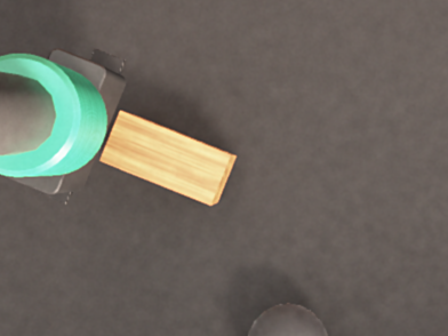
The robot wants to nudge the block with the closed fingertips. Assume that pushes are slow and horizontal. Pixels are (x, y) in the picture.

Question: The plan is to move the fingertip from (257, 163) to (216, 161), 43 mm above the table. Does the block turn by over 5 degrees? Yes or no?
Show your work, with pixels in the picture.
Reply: In the picture, it goes mostly left.
The center of mass is at (170, 158).
The push's line passes through the center of mass.
Pushing left, through the center of mass, slides it with almost no turn.
Answer: No
